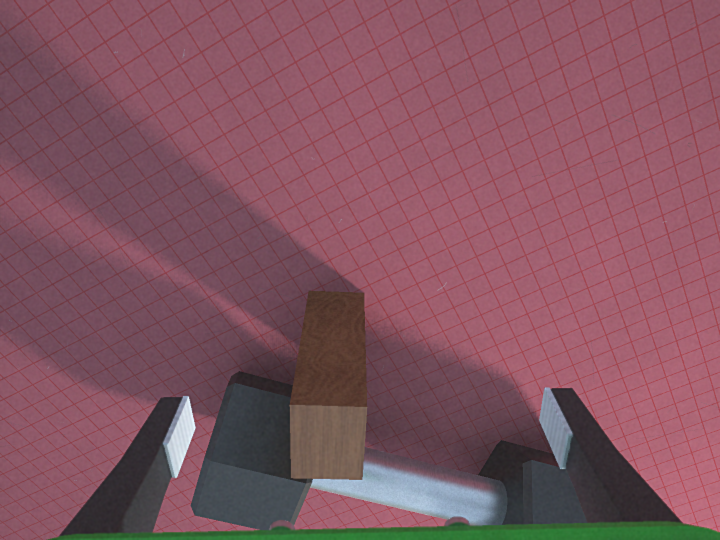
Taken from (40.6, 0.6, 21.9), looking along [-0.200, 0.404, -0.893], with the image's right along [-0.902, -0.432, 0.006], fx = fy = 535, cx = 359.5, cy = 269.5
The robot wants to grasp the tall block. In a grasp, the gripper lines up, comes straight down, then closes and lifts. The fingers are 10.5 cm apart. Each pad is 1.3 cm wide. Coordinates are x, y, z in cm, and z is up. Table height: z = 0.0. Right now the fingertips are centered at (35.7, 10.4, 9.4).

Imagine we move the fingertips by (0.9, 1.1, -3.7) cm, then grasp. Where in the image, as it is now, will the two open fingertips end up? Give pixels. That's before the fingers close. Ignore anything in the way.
(187, 355) and (473, 348)

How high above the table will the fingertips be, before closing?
5.7 cm

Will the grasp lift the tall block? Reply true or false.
false

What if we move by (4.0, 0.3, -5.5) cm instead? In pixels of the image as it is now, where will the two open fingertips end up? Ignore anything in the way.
(127, 281) and (403, 274)

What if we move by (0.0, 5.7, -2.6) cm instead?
(166, 467) and (437, 461)

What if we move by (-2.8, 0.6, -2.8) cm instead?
(282, 397) and (572, 390)

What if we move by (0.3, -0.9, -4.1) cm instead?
(222, 312) and (512, 305)
